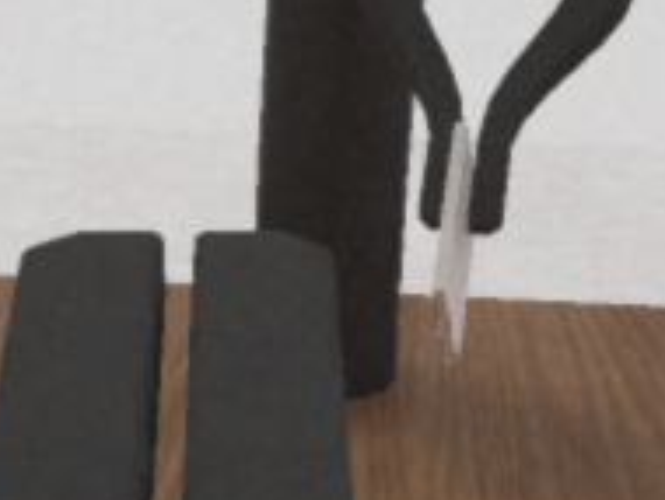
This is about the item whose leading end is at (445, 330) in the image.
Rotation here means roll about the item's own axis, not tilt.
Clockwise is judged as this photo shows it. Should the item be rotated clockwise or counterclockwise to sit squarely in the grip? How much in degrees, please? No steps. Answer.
Clockwise, 5 degrees
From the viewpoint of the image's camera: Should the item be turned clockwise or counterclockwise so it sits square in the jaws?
Clockwise
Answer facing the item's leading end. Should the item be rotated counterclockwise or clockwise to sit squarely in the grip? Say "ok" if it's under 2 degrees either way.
Clockwise
